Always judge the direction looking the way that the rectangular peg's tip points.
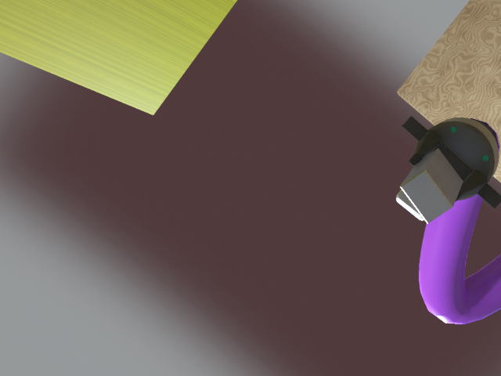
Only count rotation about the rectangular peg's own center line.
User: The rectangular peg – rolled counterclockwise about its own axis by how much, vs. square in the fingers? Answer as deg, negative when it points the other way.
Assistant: 12
